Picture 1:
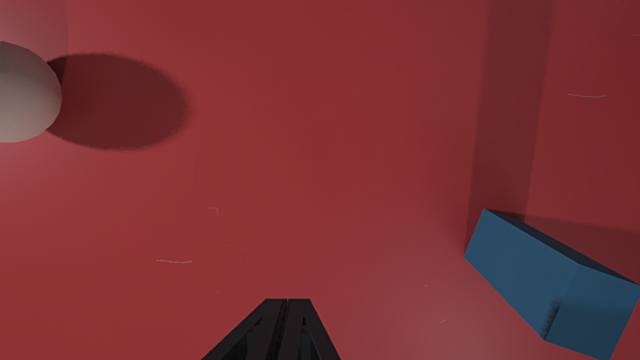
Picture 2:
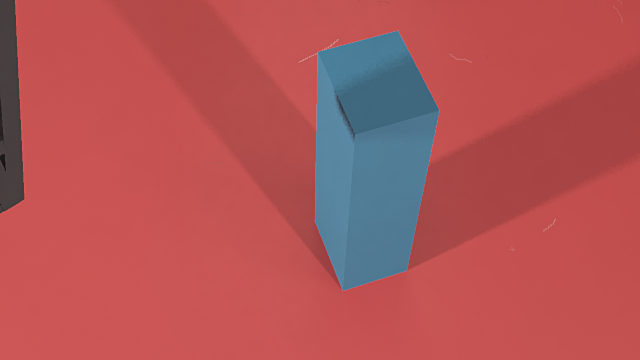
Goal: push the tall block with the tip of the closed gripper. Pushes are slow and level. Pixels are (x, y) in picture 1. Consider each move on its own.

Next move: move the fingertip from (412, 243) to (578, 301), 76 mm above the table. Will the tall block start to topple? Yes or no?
Yes

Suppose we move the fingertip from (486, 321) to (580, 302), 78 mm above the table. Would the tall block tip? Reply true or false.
true
